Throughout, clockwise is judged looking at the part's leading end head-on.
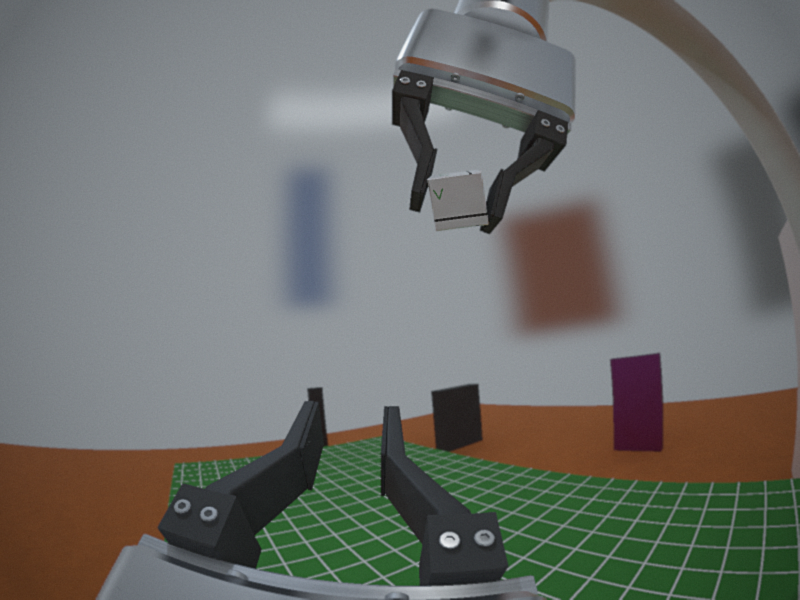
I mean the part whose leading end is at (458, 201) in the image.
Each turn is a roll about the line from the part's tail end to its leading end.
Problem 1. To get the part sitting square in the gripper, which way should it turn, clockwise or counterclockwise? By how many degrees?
clockwise, 25.0 deg
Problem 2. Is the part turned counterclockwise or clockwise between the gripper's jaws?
counterclockwise
